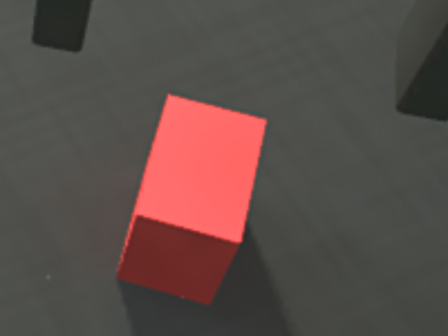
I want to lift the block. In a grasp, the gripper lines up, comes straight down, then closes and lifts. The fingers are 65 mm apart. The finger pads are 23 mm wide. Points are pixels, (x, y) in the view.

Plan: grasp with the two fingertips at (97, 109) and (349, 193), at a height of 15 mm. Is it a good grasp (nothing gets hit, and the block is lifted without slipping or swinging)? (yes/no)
yes
